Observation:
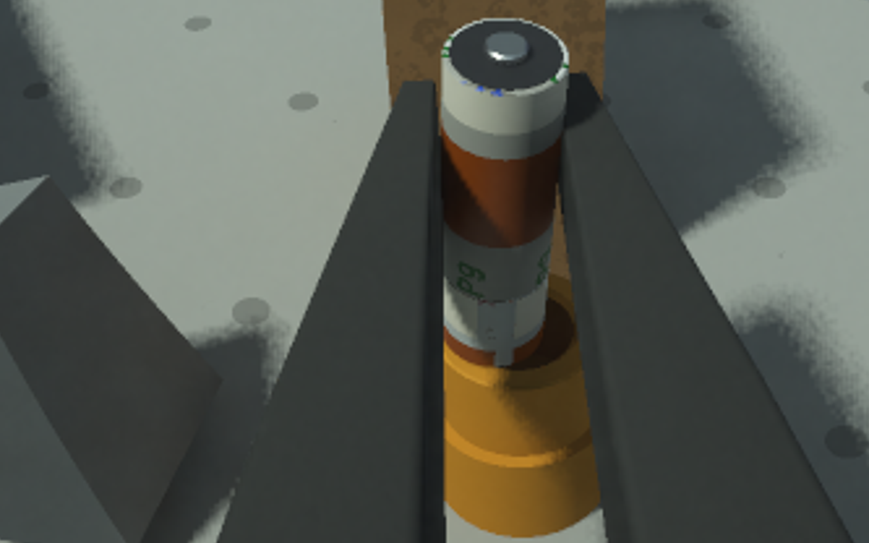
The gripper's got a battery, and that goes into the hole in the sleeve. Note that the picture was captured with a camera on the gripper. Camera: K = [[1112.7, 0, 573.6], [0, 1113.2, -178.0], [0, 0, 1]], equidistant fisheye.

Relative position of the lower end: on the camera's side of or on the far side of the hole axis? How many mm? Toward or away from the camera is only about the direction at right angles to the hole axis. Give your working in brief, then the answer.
Lower end at (491, 328), hole at (518, 324)
Gap along the axis ≈ 0.8 mm
Pushed straight in, it lands at (492, 332)
Its miss has a component of 7.0 px towards the camera
Scale that way ≈ 5.05 px/mm
Offset = 7.0 / 5.05 = 1.4 mm
Answer: 1.4 mm to the camera's side
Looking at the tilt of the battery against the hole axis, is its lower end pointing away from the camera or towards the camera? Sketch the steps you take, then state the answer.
If it were straight, the battery would be seen about 43° from end-on
It's seen about 38° from end-on
Its tail end leans 43 - 38 = 5° towards the camera, so its lower end points away from the camera
Answer: away
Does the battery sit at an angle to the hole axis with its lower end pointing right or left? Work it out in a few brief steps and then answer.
Lower end at (491, 328)
50 mm back along its center line: (506, 52)
If it were straight, that would be at (480, 31)
The difference has a component of 25.7 px right
At about 8.81 px/mm, that's 25.7 / 8.81 = 2.9 mm
Its tail end leans asin(2.9 / 50) = 3° that way, so its lower end points left
Answer: left
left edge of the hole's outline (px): (463, 326)
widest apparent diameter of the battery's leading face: 102 px
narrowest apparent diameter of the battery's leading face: 77 px
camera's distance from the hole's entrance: 16.3 cm
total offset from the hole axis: 4.1 mm
